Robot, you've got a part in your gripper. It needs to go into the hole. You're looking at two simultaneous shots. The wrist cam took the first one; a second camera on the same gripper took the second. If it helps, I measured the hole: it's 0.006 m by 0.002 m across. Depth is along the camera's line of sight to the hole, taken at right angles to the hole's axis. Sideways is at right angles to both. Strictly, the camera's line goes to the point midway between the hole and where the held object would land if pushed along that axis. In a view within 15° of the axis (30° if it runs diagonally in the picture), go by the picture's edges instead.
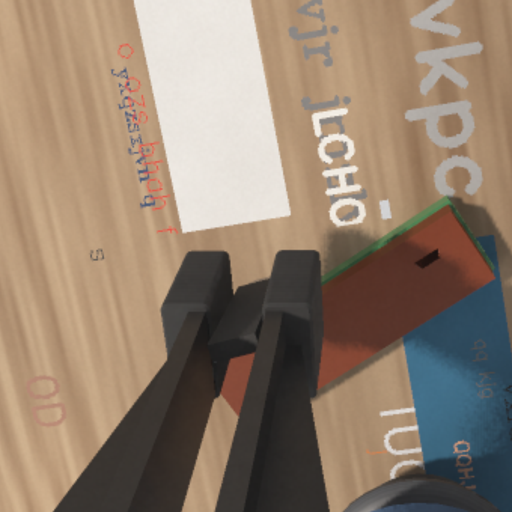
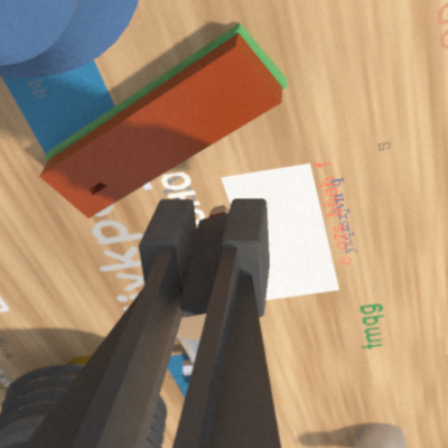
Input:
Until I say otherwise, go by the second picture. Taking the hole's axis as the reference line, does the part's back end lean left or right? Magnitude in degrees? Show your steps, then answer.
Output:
Tip at (219, 207)
30 mm back along its center line: (204, 293)
If it were straight, that would be at (203, 296)
The difference has a component of 0.8 px left
At about 4.63 px/mm, that's 0.8 / 4.63 = 0.2 mm
Its back end leans asin(0.2 / 30) = 0° that way
Final answer: 0°
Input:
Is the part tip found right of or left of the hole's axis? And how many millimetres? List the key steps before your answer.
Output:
Tip at (219, 207), hole at (97, 188)
Gap along the axis ≈ 9.8 mm
Pushed straight in, it lands at (224, 183)
Its miss has a component of 120.2 px right
Scale that way ≈ 3.84 px/mm
Offset = 120.2 / 3.84 = 31.3 mm
Final answer: Right, 31.3 mm
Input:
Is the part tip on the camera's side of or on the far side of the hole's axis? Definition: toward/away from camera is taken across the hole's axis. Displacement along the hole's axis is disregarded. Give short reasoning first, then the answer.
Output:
The second picture: tip at (219, 207), hole at (97, 188)
The first picture: tip at (264, 280), hole at (428, 259)
Let g be the gap along the axis, d the offset away from the second picture's camera, and s the offset to the right in the second picture
s ≈ 31.3 mm
In the second picture it looks -6.7 mm out along the axis: 0.67 g + 0.74 d - 0.1 s = -6.7
In the first picture it looks -2.1 mm out along the axis: 0.28 g - 0.81 d - 0.51 s = -2.1
Solving: g = 9.8 mm, d = -13.7 mm
Final answer: Camera's side
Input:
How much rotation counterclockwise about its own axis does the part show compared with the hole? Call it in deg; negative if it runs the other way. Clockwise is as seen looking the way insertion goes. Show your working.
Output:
Across its tip, its midline runs from (213, 208) to (226, 205)
Matched to the hole, that would run from (214, 210) to (225, 204)
So it's rolled about 19° clockwise
Final answer: -19
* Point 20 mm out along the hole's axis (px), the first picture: (434, 288)
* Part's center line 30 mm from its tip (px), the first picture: (238, 337)
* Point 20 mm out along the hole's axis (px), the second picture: (75, 239)
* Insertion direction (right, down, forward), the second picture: [0.02, -0.61, 0.80]
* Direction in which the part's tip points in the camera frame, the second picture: [0.01, -0.58, 0.81]
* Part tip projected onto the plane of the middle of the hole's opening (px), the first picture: (270, 266)
